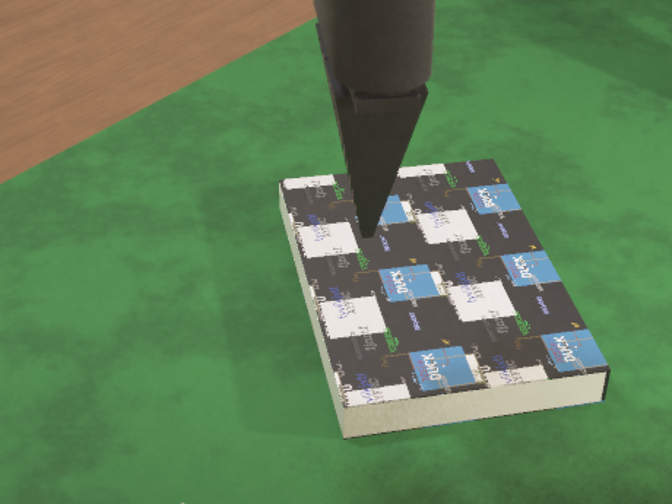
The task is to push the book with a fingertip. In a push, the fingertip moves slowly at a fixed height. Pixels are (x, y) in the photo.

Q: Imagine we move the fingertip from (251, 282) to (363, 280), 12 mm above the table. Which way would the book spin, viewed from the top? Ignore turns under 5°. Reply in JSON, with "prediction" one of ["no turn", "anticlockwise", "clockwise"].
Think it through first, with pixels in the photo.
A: In the photo, it goes mostly right.
The center of mass is at (427, 281).
The push's line passes through the center of mass.
Pushing right, through the center of mass, slides it with almost no turn.
Answer: {"prediction": "no turn"}
